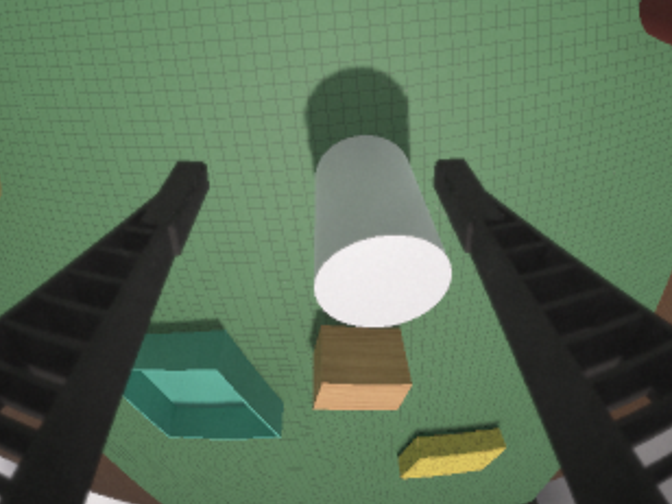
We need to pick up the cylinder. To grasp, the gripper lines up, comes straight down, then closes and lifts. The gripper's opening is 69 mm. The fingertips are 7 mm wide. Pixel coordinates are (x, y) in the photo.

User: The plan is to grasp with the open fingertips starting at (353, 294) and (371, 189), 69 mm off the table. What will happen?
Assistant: It's held firmly, and lifts cleanly.
